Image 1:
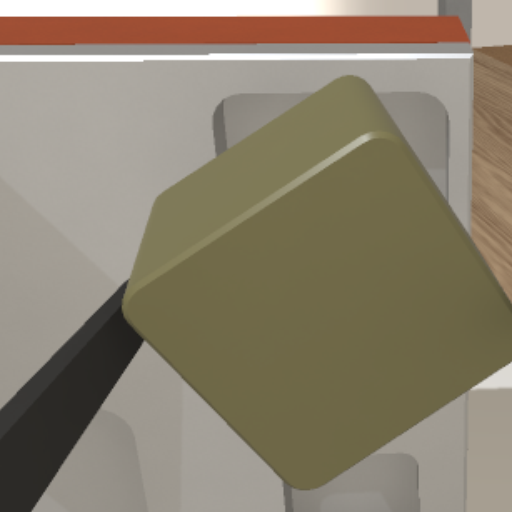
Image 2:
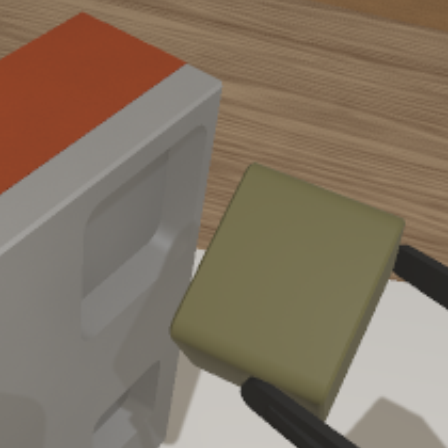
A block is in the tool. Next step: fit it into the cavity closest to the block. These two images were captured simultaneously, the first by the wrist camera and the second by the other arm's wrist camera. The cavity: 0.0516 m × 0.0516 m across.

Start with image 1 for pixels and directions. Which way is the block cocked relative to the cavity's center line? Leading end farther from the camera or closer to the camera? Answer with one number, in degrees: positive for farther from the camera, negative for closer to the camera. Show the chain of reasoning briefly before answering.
Leading end at [321, 229]
30 mm back along its center line: [336, 301]
If it were straight, that would be at [305, 305]
The difference has a component of 7.6 px closer to the camera
At about 5.43 px/mm, that's 7.6 / 5.43 = 1.4 mm
Its tail end leans asin(1.4 / 30) = 3° that way, so its leading end points farther from the camera
Answer: 3
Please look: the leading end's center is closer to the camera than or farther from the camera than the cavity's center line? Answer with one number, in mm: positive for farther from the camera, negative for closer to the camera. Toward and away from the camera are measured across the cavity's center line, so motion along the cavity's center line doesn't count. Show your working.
Image 1: leading end at [321, 229], cavity at [336, 202]
Image 2: leading end at [220, 269], cavity at [143, 234]
Let g be the gap along the axis, d the offset away from image 1's camera, and s the offset to the right in image 1
s ≈ -1.9 mm
In image 1 it looks 5.6 mm out along the axis: 0.39 g + 0.92 d + 0.01 s = 5.6
In image 2 it looks 21.5 mm out along the axis: 0.92 g + 0.24 d + 0.32 s = 21.5
Solving: g = 25.2 mm, d = -4.6 mm
Answer: -4.6
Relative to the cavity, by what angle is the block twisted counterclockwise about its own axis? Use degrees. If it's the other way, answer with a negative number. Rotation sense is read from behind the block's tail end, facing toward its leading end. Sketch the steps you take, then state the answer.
Across its leading end, its midline runs from [225, 292] to [418, 165]
Matched to the cavity, that would run from [201, 239] to [435, 219]
So it's rolled about 31° counterclockwise
Answer: 31
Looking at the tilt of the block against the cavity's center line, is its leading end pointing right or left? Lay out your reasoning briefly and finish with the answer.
Leading end at [321, 229]
30 mm back along its center line: [336, 301]
If it were straight, that would be at [305, 305]
The difference has a component of 29.6 px right
At about 6.26 px/mm, that's 29.6 / 6.26 = 4.7 mm
Its tail end leans asin(4.7 / 30) = 9° that way, so its leading end points left
Answer: Left
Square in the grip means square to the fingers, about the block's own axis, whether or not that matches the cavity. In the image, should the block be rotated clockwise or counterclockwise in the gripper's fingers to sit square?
clockwise
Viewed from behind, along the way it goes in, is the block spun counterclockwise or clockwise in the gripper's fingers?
counterclockwise
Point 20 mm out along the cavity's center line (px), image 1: [329, 239]
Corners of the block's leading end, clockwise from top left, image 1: [148, 205], [355, 70], [474, 249], [292, 369]
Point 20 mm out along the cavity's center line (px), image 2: [203, 270]
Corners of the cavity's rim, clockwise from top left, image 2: [84, 214], [209, 116], [188, 250], [80, 349]
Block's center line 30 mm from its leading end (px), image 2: [330, 316]
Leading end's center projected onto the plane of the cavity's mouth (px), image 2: [143, 223]
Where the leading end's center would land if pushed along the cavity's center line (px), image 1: [331, 183]
